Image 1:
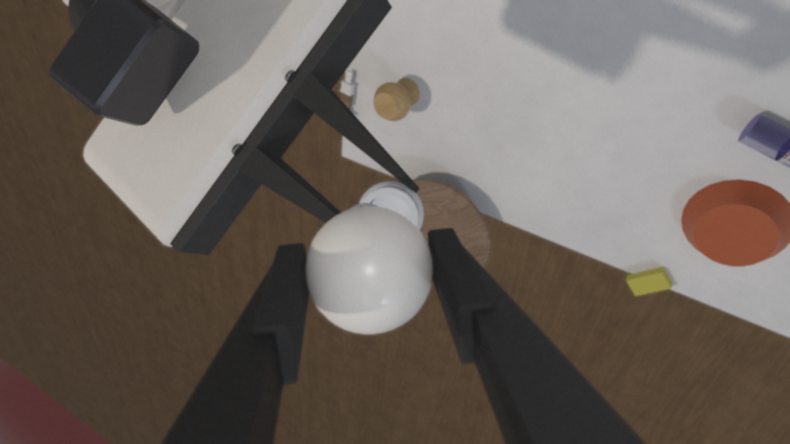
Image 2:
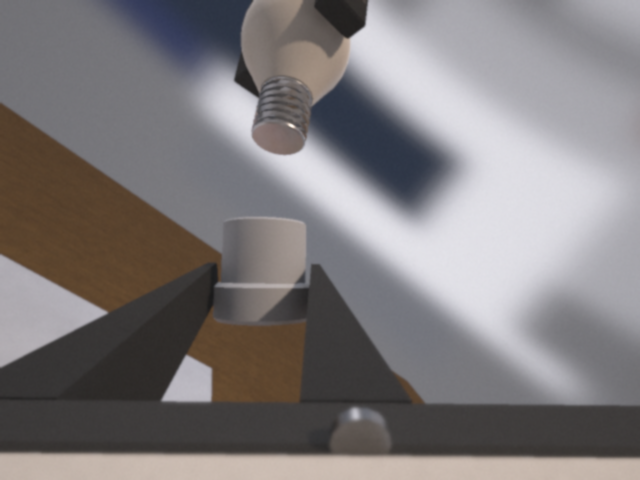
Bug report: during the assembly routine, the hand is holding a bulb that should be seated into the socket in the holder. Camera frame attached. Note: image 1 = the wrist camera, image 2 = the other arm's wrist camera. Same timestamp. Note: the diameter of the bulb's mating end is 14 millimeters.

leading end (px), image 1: (365, 224)
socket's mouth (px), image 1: (387, 218)
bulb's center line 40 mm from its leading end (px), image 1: (371, 285)
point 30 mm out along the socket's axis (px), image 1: (380, 228)
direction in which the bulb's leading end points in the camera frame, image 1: [-0.09, -0.33, 0.94]
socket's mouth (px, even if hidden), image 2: (265, 223)
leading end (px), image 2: (278, 140)
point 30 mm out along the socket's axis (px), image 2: (268, 110)
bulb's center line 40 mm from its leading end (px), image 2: (300, 23)
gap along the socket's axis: 20.2 mm
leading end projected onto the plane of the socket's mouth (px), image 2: (276, 221)
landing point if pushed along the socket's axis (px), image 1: (371, 218)

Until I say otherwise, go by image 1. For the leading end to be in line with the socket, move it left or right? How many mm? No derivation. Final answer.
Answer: right, 5.3 mm

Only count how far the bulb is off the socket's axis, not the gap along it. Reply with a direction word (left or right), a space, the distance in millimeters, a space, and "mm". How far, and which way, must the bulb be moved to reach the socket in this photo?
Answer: right 5.3 mm

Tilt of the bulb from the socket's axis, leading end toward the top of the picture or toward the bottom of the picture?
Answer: up

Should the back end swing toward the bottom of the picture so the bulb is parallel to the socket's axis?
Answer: no

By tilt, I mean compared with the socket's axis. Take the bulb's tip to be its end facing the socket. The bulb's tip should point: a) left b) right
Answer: b

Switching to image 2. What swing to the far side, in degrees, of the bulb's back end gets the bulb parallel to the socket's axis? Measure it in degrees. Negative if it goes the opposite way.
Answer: -13.8

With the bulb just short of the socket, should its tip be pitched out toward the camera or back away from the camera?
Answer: Back away from the camera
